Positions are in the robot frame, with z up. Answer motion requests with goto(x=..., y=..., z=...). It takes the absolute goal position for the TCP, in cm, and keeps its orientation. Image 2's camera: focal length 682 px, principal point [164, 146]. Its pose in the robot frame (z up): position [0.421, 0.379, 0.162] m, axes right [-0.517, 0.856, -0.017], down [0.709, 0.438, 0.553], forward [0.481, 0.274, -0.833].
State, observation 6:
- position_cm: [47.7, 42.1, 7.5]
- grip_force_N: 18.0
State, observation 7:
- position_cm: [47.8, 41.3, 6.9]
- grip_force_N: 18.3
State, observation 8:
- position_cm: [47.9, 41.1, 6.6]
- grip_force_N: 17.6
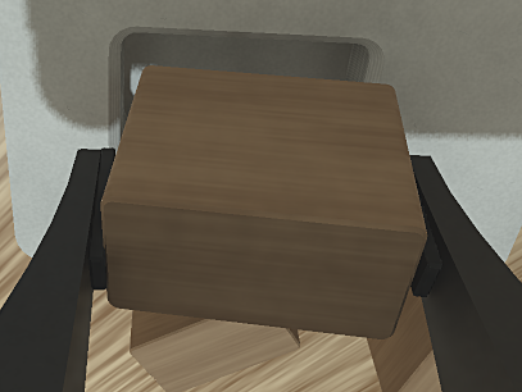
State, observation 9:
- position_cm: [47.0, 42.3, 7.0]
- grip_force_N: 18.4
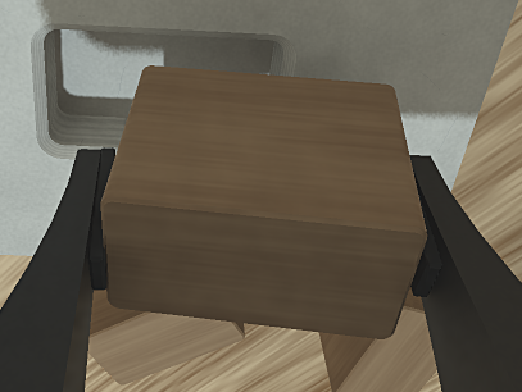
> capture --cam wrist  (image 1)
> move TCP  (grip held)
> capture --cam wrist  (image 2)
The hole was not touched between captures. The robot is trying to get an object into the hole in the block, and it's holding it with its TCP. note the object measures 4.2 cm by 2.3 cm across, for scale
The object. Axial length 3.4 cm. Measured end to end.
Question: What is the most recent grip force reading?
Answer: 18.4 N
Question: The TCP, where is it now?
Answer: [47.0, 42.3, 7.0]
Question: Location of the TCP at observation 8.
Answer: [47.9, 41.1, 6.6]
